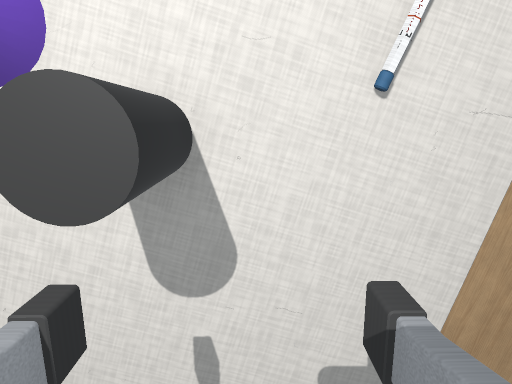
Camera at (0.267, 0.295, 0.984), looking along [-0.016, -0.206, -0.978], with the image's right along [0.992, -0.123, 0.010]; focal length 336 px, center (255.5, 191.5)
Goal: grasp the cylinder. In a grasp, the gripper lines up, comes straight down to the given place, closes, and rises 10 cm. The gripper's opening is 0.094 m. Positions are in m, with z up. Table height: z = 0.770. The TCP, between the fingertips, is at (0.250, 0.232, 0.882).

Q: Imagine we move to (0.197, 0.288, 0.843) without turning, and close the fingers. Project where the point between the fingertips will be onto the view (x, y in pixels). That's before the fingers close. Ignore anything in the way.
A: (88, 156)

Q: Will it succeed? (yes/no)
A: yes
